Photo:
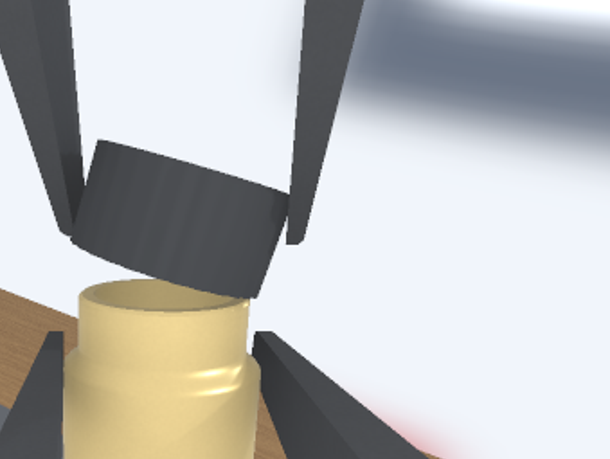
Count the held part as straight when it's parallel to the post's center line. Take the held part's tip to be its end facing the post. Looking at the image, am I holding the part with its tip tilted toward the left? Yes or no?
Yes
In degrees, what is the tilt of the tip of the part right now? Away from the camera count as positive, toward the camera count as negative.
-2°
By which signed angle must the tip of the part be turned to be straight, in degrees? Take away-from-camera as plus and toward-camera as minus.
+2°
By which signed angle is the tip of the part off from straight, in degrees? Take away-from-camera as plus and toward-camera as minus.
-2°
